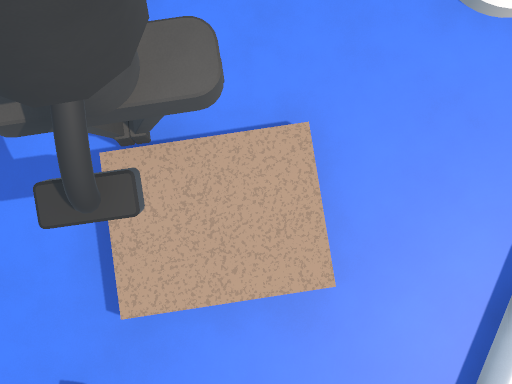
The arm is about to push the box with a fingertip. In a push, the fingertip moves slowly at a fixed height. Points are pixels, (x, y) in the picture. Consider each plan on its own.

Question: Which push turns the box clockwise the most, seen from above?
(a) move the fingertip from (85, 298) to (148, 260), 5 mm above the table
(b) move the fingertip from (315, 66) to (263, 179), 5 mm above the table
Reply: (b)

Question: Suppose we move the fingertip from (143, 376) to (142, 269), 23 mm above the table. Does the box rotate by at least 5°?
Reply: Yes

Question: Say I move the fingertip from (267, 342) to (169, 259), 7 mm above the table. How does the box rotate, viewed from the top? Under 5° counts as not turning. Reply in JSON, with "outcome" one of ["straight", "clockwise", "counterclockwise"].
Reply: {"outcome": "clockwise"}

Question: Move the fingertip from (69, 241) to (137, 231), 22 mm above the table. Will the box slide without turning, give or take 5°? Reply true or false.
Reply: true

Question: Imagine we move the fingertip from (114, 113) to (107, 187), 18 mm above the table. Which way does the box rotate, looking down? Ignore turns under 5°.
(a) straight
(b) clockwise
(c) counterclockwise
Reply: c

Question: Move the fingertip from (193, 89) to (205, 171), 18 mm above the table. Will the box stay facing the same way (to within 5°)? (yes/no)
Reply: yes

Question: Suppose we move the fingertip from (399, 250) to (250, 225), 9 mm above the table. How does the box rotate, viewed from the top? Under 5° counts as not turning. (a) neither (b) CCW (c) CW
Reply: a

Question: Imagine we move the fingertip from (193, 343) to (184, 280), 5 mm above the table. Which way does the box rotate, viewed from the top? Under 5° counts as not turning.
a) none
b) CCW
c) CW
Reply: c

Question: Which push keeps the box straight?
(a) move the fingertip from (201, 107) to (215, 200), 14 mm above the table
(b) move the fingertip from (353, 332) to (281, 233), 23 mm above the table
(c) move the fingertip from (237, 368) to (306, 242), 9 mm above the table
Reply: (a)
